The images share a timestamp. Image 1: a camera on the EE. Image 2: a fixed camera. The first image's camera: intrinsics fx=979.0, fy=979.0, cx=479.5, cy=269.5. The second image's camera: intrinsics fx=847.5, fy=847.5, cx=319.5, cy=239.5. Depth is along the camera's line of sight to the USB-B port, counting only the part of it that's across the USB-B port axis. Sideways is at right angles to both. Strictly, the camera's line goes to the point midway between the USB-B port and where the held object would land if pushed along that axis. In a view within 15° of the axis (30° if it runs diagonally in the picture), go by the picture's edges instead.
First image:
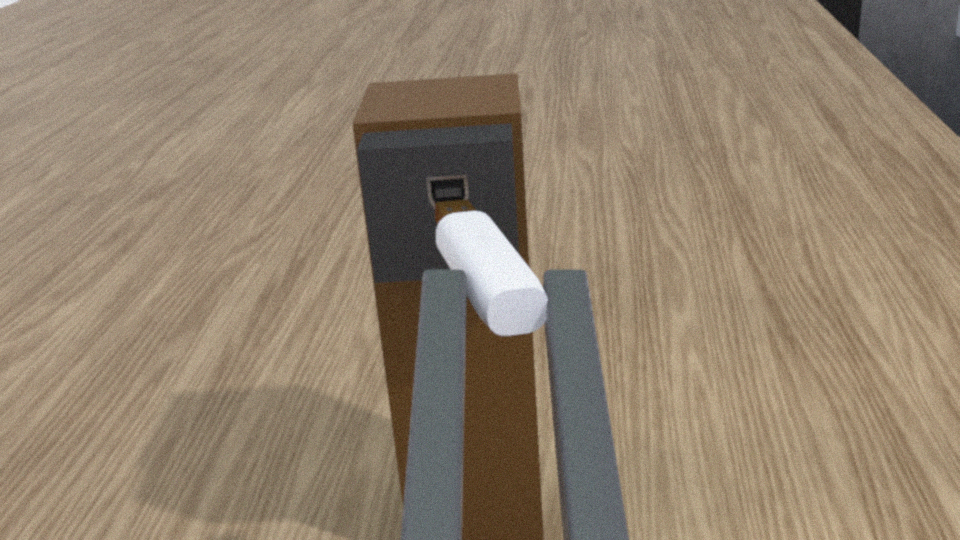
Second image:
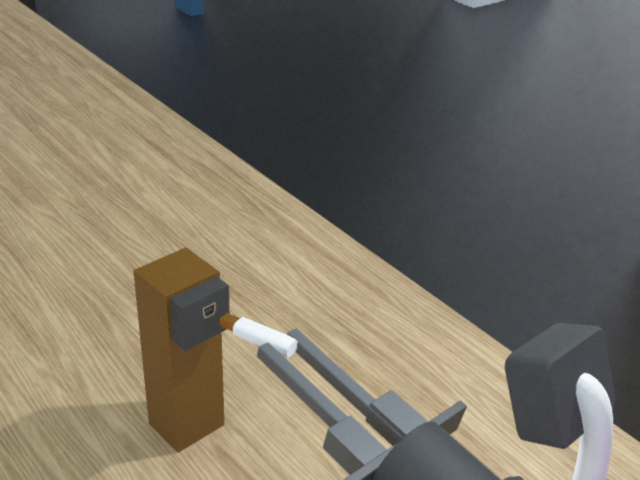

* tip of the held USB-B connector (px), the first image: (451, 215)
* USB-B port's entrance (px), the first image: (448, 193)
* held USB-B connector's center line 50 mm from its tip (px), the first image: (512, 303)
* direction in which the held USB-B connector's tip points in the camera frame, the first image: [-0.26, -0.39, 0.88]
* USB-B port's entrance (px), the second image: (209, 310)
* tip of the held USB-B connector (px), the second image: (223, 319)
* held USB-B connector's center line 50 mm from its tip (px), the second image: (287, 346)
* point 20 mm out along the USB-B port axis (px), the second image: (228, 325)
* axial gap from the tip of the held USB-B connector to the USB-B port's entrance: 13.6 mm
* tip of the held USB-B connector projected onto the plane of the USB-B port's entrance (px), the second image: (210, 310)
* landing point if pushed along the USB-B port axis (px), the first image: (453, 193)

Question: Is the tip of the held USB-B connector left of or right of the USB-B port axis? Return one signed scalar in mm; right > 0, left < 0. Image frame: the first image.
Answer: 1.3

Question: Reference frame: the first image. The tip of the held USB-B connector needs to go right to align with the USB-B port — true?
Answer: no

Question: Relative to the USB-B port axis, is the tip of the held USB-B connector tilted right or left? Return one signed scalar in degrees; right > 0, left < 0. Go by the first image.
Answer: -15

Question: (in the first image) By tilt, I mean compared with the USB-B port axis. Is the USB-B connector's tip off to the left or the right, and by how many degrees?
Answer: The left, 15°

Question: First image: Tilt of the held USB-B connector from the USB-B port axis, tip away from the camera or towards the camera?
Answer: away

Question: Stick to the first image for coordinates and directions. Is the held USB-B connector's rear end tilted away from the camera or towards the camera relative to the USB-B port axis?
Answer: towards

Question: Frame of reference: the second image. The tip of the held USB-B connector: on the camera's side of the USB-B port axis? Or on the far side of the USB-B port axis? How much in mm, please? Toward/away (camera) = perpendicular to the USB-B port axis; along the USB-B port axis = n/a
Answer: far side, 0.8 mm

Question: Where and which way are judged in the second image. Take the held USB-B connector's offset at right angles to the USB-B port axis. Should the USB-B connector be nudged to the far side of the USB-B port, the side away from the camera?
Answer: No
